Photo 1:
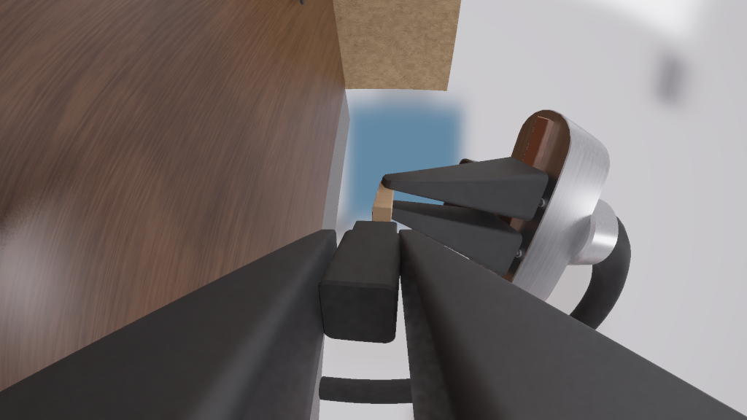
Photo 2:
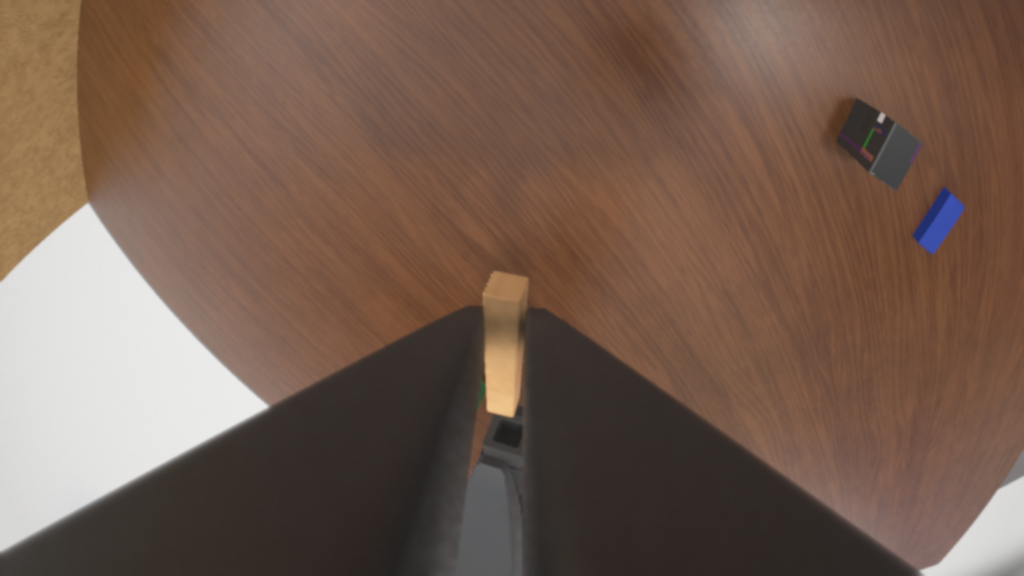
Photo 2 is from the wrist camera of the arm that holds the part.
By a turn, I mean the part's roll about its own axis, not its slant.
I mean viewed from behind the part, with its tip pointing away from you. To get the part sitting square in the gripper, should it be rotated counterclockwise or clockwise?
counterclockwise
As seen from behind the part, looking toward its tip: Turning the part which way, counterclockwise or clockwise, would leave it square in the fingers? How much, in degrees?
counterclockwise, 13°
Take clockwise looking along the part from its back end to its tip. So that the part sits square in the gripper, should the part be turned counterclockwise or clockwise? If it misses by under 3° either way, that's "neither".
counterclockwise
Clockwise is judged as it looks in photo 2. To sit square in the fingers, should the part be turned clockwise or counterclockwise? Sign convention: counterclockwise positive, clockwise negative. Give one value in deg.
13
